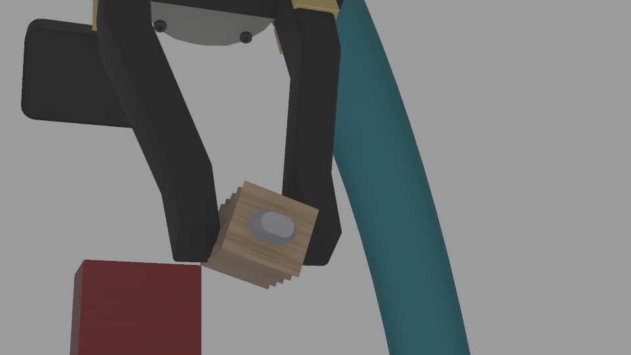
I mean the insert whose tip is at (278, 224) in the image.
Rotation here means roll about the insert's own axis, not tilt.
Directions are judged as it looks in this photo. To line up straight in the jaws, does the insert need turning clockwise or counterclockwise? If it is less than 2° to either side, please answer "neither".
counterclockwise
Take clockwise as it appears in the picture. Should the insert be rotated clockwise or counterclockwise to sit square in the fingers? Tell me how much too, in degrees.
counterclockwise, 18°
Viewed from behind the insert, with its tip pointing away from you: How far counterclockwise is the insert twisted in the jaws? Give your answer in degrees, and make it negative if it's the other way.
18
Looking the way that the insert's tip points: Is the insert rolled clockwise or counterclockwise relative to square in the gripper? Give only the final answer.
counterclockwise
